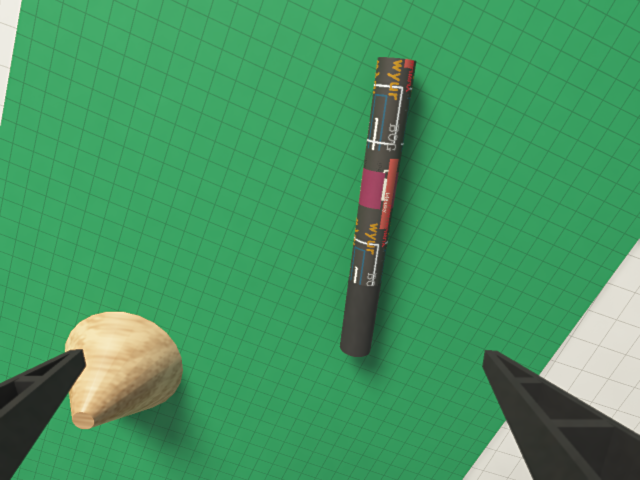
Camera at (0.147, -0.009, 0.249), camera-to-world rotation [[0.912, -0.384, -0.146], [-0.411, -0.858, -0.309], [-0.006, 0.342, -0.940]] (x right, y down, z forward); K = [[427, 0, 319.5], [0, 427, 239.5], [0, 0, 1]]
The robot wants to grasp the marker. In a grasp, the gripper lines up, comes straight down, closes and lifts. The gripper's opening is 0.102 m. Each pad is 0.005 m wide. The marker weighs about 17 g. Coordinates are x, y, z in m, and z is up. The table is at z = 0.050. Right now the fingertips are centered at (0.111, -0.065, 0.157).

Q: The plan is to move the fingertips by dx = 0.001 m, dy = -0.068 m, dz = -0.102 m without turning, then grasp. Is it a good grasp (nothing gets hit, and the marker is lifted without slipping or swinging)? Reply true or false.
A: true

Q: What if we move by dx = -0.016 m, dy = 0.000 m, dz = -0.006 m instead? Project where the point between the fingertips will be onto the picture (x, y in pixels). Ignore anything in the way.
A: (232, 365)

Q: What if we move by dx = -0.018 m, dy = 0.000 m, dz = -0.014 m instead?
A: (231, 349)

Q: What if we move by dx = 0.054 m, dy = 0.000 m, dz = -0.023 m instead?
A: (457, 245)

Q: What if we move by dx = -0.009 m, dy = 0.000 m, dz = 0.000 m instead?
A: (253, 369)
